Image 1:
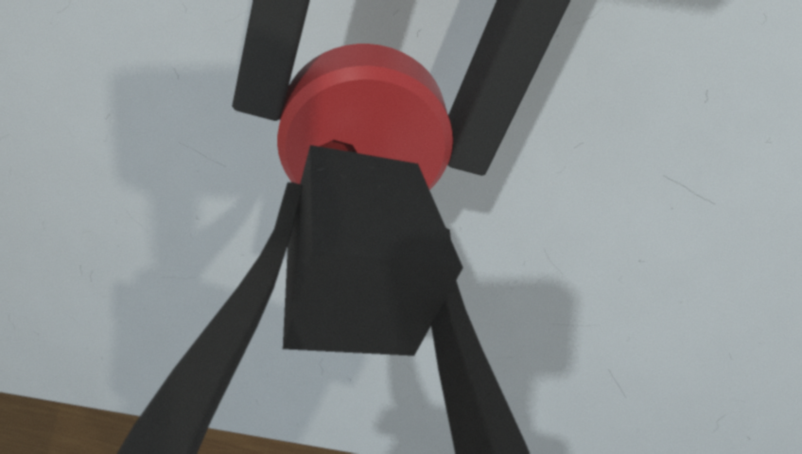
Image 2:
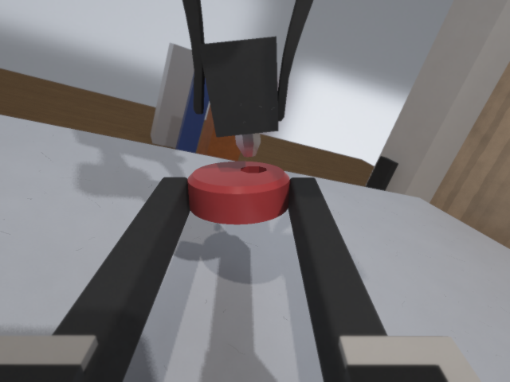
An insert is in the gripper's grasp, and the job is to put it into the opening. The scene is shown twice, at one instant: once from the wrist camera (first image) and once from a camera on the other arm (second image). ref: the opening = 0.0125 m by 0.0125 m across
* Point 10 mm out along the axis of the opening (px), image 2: [253, 149]
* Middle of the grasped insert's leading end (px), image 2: [249, 155]
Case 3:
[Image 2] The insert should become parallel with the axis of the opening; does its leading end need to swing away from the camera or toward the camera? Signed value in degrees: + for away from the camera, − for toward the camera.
1
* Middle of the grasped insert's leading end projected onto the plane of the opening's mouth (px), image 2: [249, 171]
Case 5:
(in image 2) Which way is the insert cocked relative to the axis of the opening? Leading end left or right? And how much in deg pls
6° right
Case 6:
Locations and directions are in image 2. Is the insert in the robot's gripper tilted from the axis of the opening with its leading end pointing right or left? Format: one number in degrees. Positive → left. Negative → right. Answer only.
-6
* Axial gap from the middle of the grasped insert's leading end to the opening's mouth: 7.7 mm
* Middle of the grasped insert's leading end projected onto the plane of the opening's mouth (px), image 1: [346, 151]
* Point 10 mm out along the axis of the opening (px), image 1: [336, 182]
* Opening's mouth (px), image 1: [336, 160]
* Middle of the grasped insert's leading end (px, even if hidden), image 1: [346, 167]
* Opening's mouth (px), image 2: [253, 169]
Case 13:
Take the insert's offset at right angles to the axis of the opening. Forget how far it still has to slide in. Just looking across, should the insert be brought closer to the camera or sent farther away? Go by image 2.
farther away
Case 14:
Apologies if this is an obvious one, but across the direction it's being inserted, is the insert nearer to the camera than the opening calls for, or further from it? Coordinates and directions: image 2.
nearer
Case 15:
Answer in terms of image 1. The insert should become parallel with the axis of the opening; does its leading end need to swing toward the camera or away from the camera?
Away
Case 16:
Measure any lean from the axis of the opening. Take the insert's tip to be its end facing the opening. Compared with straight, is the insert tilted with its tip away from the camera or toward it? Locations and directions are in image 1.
It's tilted with its tip toward the camera.
